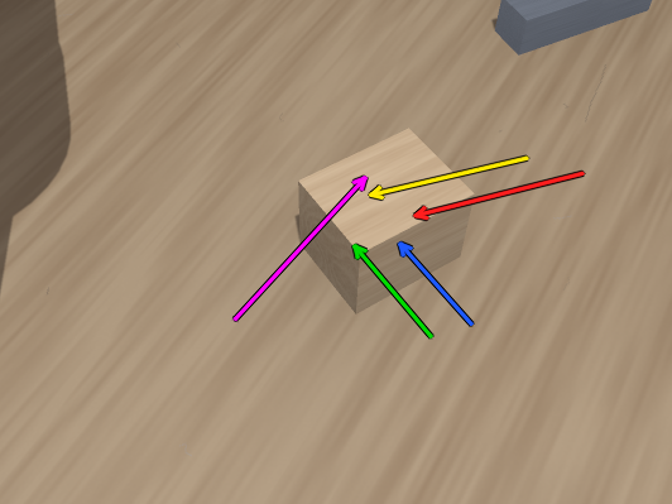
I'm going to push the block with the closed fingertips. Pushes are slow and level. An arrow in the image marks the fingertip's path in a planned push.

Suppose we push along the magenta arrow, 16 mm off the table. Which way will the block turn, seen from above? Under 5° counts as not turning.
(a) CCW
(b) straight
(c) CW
c
